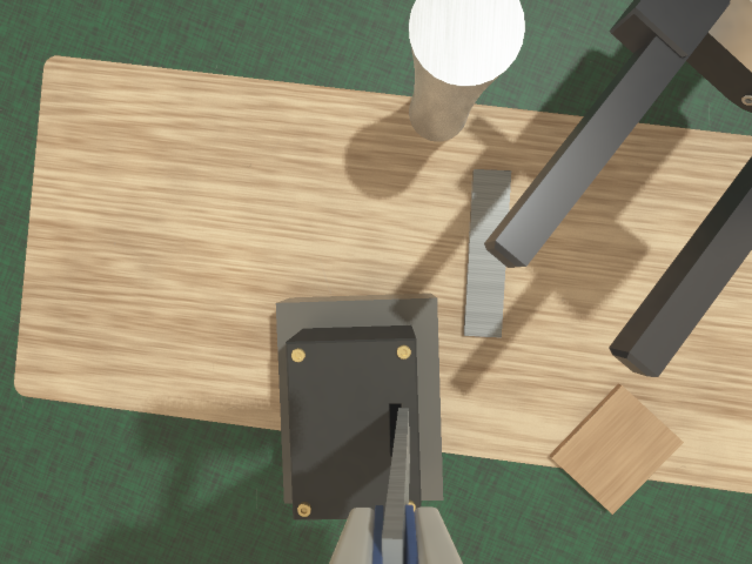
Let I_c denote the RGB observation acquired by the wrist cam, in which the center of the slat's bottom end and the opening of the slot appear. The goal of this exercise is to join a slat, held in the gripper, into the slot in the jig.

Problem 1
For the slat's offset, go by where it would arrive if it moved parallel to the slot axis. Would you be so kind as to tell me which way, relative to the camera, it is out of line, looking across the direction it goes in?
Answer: Toward the camera
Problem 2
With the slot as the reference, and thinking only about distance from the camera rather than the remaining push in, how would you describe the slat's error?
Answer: Closer to the camera than the target
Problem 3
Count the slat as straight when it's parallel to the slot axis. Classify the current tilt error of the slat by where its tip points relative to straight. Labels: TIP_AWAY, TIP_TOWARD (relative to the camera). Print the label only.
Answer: TIP_AWAY
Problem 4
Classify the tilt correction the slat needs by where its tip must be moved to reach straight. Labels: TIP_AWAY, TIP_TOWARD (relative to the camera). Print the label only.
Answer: TIP_TOWARD
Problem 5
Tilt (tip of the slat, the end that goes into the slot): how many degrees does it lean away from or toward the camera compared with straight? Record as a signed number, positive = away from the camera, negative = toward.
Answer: 2°
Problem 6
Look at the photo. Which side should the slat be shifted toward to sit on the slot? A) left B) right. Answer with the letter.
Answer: A
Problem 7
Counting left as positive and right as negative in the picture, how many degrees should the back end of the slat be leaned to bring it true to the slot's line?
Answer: -3°
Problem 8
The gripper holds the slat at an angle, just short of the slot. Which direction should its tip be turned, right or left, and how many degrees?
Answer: Left, 3 degrees
